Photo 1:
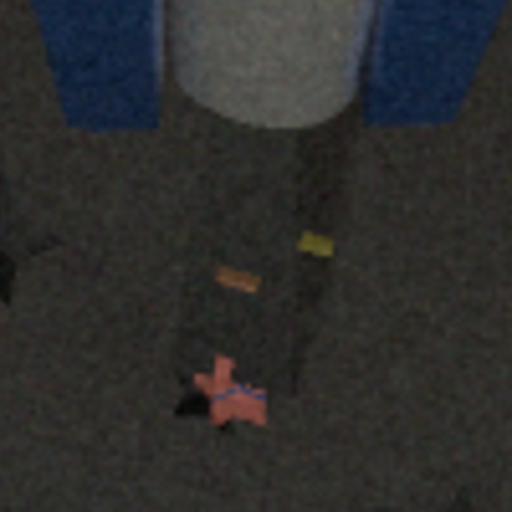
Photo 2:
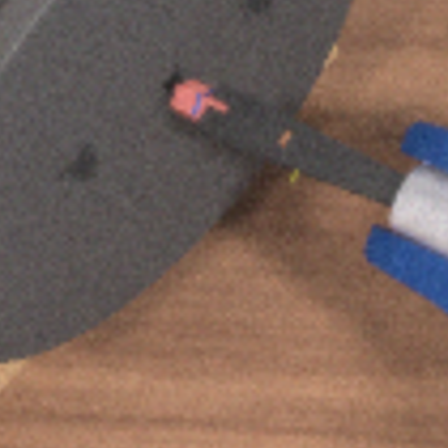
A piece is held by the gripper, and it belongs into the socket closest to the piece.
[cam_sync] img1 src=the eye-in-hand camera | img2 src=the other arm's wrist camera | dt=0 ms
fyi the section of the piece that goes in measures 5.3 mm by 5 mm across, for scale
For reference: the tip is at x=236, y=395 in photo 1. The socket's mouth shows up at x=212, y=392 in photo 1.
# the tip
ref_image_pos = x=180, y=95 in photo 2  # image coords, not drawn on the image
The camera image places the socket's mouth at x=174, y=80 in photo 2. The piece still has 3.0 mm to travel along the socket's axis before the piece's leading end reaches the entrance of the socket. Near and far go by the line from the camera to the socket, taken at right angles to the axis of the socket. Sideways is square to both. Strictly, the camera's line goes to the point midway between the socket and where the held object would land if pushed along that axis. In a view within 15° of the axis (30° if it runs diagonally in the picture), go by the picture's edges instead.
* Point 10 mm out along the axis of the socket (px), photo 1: x=250, y=314
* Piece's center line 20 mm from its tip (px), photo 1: x=247, y=248
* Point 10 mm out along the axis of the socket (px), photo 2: x=224, y=117
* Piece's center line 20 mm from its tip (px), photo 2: x=292, y=144
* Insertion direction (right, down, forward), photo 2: [-0.77, -0.50, 0.40]
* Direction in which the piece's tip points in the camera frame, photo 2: [-0.83, -0.29, 0.48]
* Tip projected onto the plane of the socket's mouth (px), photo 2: x=166, y=84
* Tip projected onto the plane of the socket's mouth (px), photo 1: x=225, y=418
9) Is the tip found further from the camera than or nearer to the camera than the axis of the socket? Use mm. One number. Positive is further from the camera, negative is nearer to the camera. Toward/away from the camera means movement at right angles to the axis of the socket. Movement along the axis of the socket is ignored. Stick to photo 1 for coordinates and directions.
-1.3
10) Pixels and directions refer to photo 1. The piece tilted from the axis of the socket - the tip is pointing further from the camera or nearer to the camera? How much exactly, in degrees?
10 degrees further
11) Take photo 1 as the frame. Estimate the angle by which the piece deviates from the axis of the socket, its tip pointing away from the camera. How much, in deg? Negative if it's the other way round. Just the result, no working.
10
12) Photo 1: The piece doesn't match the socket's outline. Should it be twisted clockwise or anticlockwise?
clockwise
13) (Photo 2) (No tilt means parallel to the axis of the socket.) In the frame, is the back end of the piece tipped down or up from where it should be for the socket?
up
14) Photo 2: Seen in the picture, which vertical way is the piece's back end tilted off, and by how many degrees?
Up, 11°
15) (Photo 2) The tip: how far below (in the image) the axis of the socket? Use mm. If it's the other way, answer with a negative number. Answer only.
1.2
